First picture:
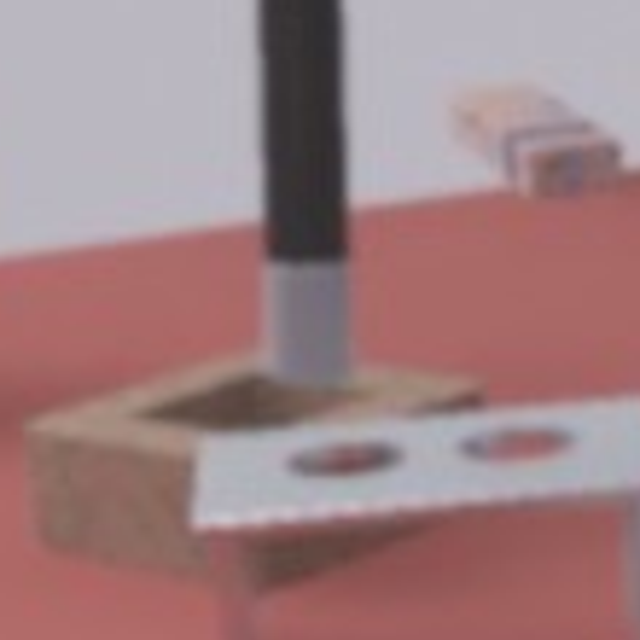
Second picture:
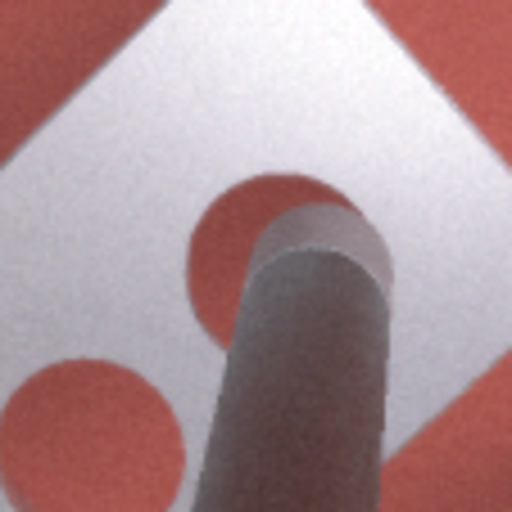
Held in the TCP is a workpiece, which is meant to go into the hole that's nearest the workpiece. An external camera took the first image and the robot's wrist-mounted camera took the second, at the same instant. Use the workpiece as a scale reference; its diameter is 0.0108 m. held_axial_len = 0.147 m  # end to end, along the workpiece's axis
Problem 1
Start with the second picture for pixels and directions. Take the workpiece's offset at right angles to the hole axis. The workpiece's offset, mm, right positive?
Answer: 3.5 mm
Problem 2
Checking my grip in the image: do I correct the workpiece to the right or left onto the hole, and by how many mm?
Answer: Left, 3.5 mm
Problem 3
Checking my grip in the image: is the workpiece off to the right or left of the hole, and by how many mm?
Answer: Right, 3.5 mm
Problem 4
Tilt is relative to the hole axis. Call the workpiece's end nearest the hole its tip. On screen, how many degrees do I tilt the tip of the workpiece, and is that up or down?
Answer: 5°, down
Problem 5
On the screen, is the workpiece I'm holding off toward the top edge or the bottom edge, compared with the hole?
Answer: top
